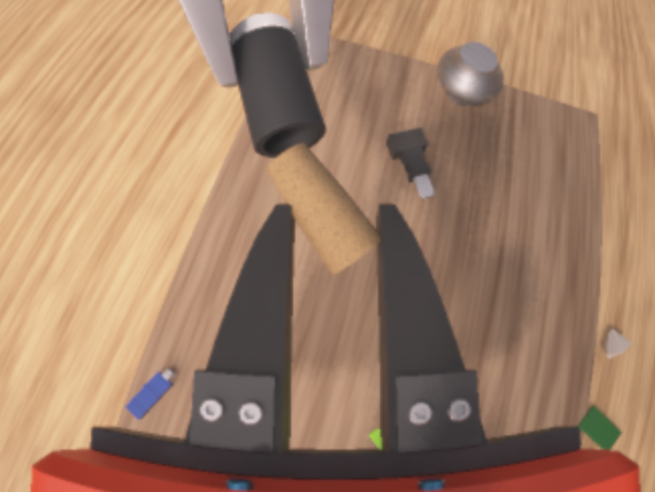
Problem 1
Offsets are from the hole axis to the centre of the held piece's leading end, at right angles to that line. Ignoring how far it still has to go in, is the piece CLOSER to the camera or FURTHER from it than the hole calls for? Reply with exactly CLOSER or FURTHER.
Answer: CLOSER

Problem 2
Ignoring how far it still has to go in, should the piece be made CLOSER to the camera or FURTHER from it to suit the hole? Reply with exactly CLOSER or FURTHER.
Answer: FURTHER

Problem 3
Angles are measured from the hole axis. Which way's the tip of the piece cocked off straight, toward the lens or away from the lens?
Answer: Toward

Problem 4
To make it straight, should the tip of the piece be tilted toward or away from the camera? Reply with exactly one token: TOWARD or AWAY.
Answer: AWAY

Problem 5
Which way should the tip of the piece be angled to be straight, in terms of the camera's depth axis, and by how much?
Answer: Away from the camera, 10°

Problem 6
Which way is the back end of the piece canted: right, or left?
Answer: It's canted right.

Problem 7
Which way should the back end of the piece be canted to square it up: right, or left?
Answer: It should be canted left.

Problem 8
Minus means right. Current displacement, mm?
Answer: 2.5 mm
